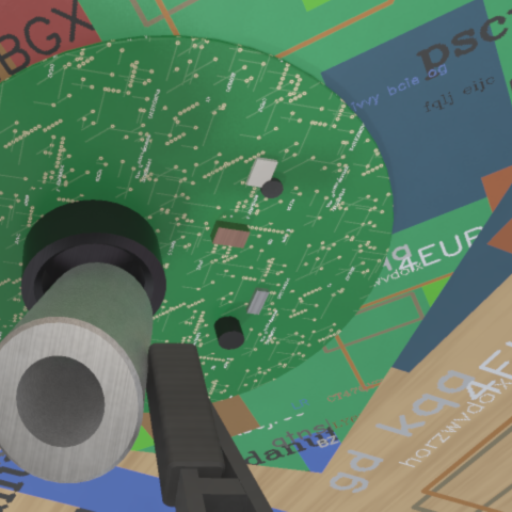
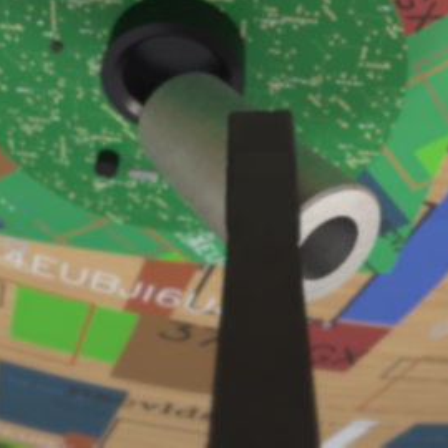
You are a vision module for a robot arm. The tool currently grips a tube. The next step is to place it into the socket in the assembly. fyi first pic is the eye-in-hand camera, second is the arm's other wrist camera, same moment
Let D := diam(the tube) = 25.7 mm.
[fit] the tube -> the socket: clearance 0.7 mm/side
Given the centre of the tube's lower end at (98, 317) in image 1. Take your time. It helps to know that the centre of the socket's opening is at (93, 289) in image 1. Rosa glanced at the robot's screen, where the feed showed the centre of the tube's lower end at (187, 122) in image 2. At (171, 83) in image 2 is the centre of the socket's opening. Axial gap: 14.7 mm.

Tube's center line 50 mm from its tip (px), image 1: (64, 390)
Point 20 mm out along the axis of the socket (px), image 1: (98, 350)
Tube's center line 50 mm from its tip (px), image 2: (311, 234)
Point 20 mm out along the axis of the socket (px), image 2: (163, 137)
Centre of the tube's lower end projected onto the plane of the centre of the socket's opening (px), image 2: (192, 83)
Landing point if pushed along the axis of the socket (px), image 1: (94, 273)
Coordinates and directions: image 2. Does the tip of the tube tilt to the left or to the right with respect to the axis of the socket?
Left
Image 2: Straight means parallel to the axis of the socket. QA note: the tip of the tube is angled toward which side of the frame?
Left
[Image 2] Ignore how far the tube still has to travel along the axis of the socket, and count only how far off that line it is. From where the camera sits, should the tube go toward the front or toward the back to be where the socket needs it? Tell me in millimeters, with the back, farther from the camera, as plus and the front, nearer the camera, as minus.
+1.1 mm
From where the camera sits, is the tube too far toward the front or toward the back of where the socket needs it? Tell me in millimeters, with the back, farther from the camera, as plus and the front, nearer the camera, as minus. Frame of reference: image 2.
-1.1 mm
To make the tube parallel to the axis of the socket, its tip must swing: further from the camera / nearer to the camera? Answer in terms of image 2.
Nearer
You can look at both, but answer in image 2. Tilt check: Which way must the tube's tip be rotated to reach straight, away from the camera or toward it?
The tip must be rotated 19° toward the camera.
